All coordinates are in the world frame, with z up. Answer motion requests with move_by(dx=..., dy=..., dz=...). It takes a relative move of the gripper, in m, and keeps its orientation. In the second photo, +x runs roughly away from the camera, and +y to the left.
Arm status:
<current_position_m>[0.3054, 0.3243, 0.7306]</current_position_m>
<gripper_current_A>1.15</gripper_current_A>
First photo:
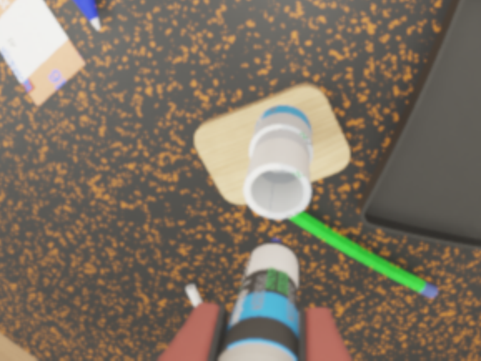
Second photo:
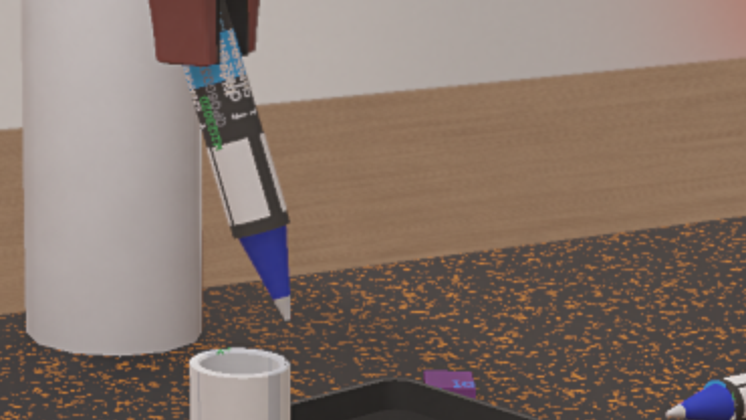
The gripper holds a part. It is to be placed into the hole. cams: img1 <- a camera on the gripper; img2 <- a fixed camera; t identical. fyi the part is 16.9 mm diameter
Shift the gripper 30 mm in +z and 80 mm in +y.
move_by(dx=0.0000, dy=0.0800, dz=0.0300)
